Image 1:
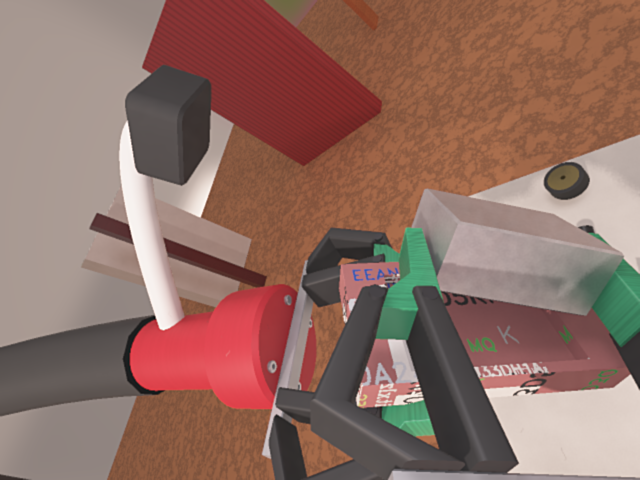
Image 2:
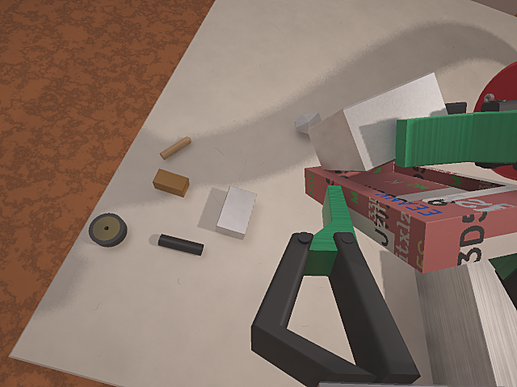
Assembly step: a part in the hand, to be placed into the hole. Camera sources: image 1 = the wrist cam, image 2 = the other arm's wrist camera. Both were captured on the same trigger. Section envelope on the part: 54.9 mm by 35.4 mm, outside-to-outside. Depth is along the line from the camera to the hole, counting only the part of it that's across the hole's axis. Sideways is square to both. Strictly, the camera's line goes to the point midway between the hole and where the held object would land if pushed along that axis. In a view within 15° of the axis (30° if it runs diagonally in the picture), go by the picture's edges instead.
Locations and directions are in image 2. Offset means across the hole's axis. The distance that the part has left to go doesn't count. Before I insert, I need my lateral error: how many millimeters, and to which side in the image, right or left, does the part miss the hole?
10.2 mm, left

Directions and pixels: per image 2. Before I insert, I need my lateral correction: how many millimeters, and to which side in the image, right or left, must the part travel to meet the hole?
10.2 mm, right

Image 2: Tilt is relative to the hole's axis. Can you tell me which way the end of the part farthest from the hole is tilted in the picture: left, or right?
Left

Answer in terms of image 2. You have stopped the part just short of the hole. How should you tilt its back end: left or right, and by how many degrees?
Right, 20°
